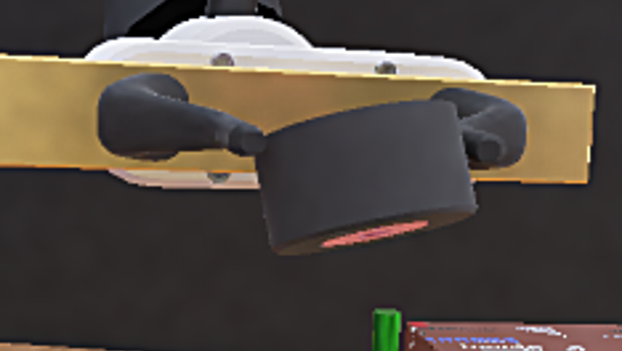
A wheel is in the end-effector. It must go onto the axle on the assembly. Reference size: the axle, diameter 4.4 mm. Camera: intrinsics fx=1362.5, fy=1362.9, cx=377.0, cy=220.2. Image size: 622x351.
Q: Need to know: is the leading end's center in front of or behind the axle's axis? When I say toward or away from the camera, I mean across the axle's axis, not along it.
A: Behind
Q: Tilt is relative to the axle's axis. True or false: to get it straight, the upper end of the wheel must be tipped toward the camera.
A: True
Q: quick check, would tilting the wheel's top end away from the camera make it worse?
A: yes
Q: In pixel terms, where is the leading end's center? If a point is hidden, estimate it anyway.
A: (375,234)
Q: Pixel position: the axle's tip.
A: (387,311)
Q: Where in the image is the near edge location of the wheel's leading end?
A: (368,225)
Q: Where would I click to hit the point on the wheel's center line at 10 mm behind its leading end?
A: (363,177)
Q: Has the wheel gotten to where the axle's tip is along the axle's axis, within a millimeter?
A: No
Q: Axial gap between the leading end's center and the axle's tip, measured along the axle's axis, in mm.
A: 11.5 mm
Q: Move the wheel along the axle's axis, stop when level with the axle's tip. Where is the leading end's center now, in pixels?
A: (371,300)
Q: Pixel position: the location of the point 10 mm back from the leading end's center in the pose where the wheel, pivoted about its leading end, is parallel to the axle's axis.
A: (378,175)
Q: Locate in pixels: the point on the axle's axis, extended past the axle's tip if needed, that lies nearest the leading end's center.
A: (391,242)
